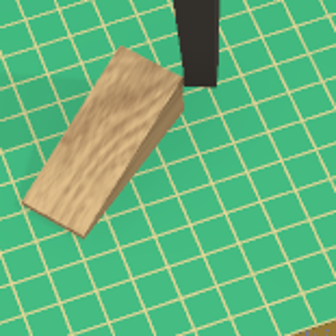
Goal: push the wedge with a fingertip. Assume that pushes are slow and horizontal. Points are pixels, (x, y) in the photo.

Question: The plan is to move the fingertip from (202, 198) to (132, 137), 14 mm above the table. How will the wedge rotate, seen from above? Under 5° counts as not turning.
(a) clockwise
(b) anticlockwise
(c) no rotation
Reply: c
